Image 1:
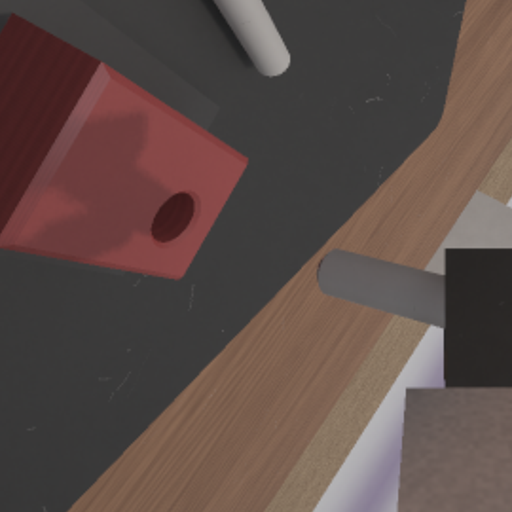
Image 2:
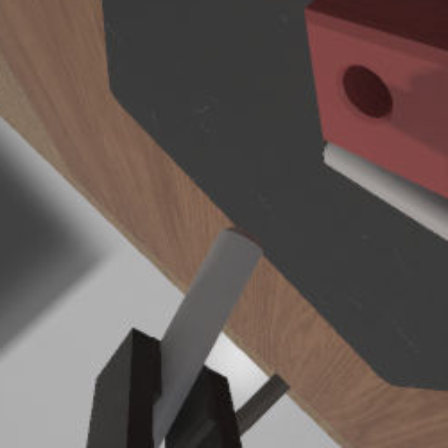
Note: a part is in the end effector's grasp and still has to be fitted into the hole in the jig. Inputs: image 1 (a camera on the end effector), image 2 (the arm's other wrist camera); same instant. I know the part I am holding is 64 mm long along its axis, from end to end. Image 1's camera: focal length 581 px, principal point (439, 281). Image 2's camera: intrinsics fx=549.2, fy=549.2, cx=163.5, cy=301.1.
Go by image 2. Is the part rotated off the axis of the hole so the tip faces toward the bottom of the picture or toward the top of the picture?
up

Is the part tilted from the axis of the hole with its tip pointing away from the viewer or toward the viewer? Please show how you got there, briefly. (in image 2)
If it were straight, the part would be seen about 73° from end-on
It's seen about 77° from end-on
Its tail end leans 77 - 73 = 4° away from the viewer, so its tip points toward the viewer
=> toward

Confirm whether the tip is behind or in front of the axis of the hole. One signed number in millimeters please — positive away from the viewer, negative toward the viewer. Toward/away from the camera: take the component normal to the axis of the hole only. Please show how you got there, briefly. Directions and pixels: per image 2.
Image 2: tip at (245, 234), hole at (363, 95)
Image 1: tip at (326, 270), hole at (177, 219)
Let g be the gap along the axis, d the offset away from image 2's camera, and s the offset downward in image 2
s ≈ 5.2 mm
In image 2 it looks 38.5 mm out along the axis: 0.83 g + 0.56 d - 0.01 s = 38.5
In image 1 it looks -8.1 mm across the axis (down is positive): -0.87 d - 0.5 s = -8.1
Solving: g = 42.2 mm, d = 6.3 mm
=> 6.3
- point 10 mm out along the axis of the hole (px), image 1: (207, 237)
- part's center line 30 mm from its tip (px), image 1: (434, 299)
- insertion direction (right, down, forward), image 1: [-0.86, -0.48, 0.18]
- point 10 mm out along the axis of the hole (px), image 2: (334, 122)
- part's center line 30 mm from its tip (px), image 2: (186, 344)
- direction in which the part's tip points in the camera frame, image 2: [0.48, -0.88, 0.05]
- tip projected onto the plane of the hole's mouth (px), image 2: (366, 122)
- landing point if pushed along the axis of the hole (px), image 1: (192, 192)
